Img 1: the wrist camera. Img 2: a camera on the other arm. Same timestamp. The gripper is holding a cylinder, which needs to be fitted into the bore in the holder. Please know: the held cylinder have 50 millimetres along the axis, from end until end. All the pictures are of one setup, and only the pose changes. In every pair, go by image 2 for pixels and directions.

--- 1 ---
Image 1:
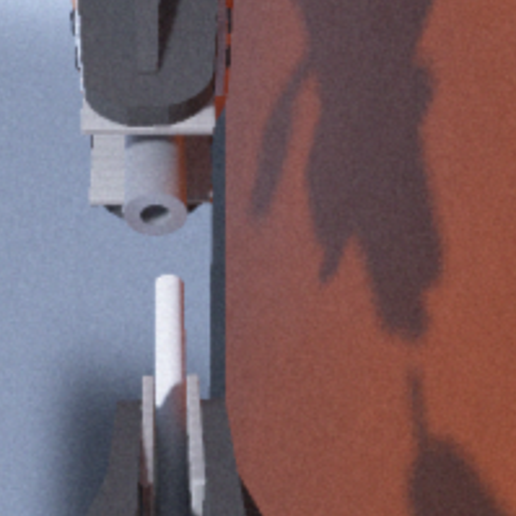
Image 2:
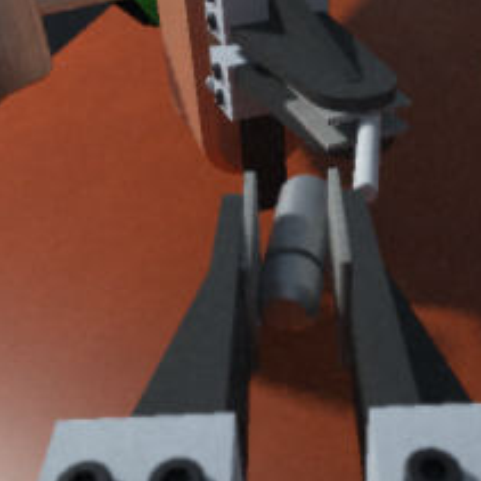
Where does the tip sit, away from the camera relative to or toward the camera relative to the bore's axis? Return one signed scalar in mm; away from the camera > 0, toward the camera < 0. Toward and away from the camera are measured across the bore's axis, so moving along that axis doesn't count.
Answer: 0.8
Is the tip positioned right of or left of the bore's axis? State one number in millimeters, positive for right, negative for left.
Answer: 10.5
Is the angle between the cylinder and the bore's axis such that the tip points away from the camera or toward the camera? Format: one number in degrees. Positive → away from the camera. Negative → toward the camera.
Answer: 0.0
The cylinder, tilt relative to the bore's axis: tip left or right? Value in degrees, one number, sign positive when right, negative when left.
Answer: 0.3
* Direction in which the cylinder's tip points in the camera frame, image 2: [-0.12, 0.57, -0.82]

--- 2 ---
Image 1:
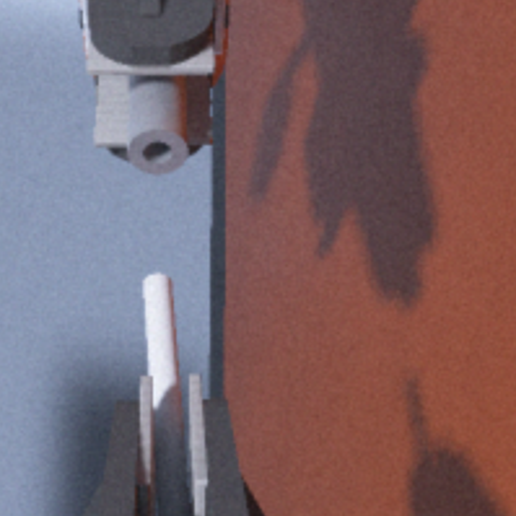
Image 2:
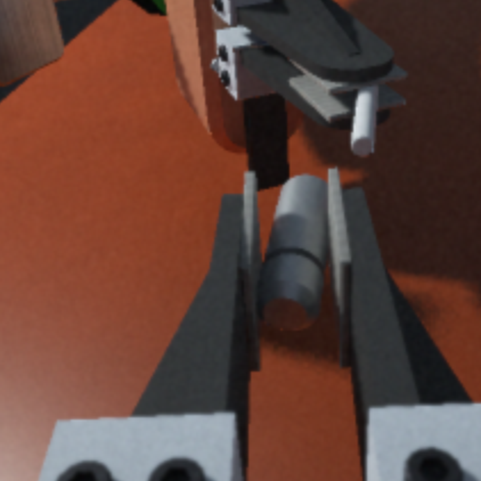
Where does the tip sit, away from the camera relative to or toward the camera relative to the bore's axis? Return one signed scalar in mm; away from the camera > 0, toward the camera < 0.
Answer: -1.5
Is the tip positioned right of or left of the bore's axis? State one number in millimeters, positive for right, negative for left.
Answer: 9.0
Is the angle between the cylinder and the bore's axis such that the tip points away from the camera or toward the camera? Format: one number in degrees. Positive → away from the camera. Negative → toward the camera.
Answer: -2.9
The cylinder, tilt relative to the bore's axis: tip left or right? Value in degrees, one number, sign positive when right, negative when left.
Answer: -0.6
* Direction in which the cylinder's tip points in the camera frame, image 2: [-0.14, 0.52, -0.84]

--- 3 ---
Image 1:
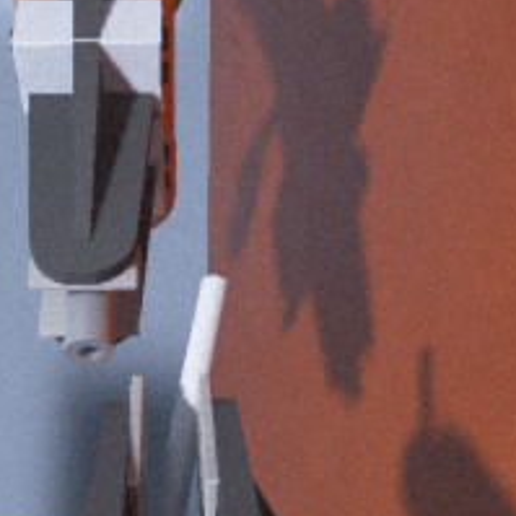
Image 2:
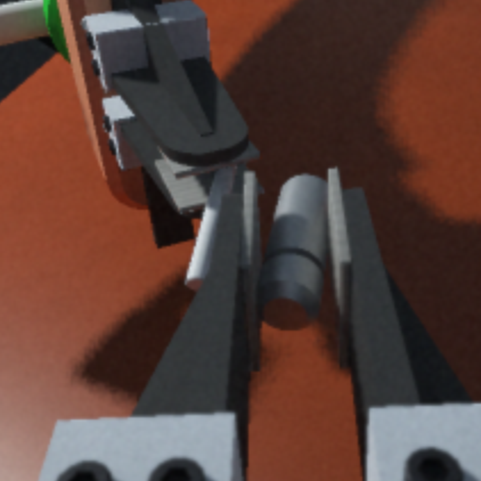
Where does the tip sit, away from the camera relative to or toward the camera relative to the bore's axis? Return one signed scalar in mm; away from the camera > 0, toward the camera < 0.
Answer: 29.3
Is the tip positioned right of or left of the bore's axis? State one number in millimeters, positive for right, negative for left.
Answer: -15.9
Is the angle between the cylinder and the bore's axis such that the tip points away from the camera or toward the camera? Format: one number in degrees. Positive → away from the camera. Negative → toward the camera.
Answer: 11.2
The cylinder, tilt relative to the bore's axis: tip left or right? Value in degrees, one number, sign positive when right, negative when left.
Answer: 3.6
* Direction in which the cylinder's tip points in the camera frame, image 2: [-0.12, 0.72, -0.68]
